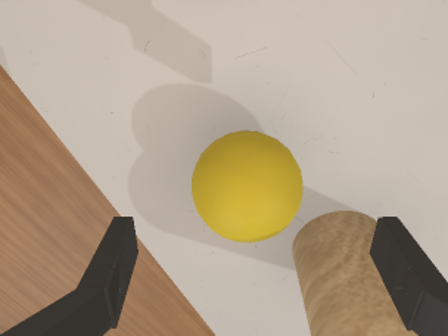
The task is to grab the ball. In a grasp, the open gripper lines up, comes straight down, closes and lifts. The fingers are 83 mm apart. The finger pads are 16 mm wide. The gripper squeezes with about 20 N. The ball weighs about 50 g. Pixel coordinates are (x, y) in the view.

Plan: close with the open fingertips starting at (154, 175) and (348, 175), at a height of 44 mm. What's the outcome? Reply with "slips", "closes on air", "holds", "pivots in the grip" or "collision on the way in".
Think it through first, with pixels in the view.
Way in: clear.
The fingers overlap it by 8 mm from their tips.
They meet a corner or a slope.
That's too steep for friction to hold.
Answer: slips
